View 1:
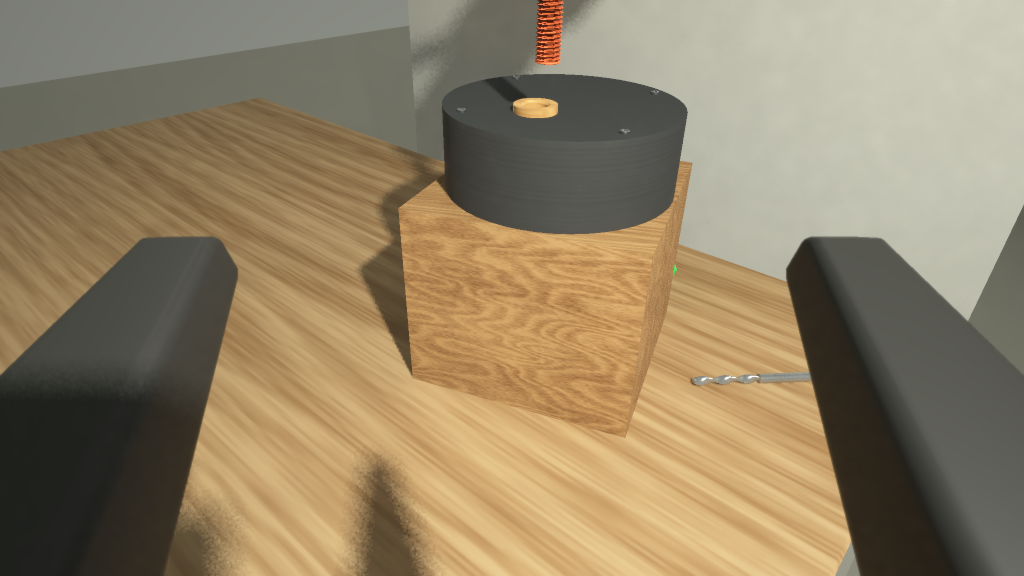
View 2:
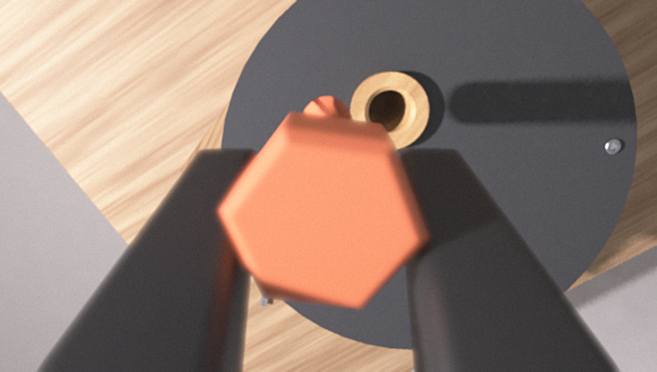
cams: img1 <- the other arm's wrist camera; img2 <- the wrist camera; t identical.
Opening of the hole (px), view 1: (535, 103)
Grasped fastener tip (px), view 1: (547, 62)
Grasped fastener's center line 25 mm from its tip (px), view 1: (550, 2)
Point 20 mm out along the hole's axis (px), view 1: (537, 62)
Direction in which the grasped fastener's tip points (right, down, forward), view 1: [-0.02, 0.85, 0.52]
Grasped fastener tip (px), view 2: (327, 121)
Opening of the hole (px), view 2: (390, 112)
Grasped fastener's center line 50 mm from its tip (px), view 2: (325, 181)
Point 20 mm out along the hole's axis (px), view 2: (400, 123)
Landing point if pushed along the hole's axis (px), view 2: (327, 107)
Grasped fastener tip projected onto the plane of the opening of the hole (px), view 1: (545, 114)
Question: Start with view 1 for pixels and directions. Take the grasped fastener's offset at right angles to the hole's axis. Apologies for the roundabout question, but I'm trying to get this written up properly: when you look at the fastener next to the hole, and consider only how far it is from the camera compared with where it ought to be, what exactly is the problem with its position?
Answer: It's too close to the camera
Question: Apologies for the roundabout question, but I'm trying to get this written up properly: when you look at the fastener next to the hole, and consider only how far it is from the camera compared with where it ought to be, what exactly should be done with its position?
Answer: Move it farther from the camera
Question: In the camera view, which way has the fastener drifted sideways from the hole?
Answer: To the right
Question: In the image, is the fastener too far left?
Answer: No
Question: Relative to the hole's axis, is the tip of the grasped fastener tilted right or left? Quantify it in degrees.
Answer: 0 deg
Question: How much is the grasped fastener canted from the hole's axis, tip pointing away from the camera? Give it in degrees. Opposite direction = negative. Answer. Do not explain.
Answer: 0
